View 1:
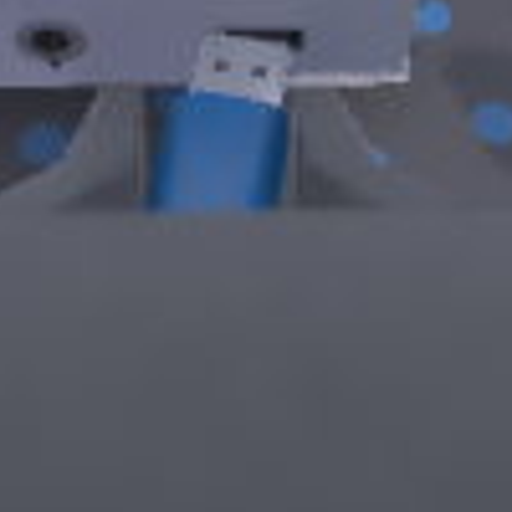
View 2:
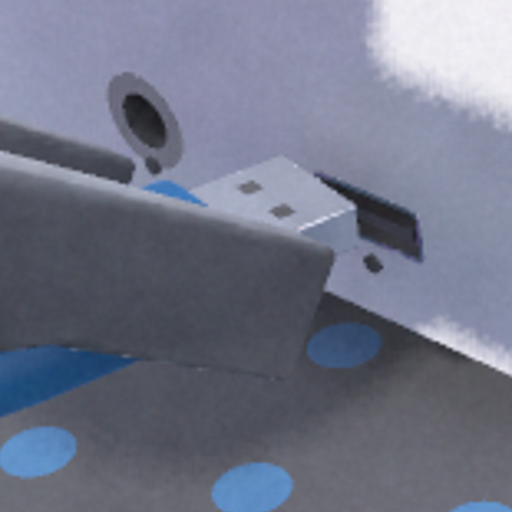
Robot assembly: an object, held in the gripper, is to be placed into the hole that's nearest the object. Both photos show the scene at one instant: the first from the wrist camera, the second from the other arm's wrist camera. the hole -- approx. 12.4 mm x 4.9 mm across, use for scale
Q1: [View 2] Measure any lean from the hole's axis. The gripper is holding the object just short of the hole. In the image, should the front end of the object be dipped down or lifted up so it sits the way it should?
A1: up
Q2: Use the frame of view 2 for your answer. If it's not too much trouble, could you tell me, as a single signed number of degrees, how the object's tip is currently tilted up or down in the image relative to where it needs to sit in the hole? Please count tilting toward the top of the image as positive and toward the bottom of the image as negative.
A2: -11°
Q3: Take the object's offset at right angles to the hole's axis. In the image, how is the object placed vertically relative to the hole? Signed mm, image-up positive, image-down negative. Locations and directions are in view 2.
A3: +3.7 mm
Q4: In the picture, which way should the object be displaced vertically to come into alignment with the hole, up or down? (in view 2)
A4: Down
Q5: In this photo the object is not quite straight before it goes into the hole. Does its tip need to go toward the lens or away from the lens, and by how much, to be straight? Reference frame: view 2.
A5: Away from the lens, 6°
